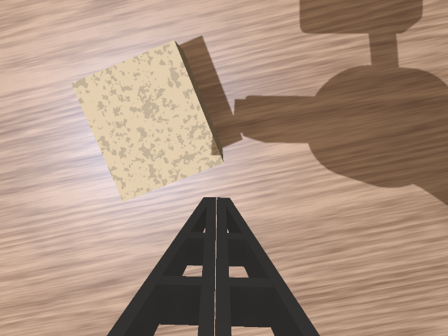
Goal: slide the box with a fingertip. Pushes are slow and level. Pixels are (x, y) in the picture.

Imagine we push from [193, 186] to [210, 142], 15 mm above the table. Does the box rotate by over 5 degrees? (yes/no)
yes
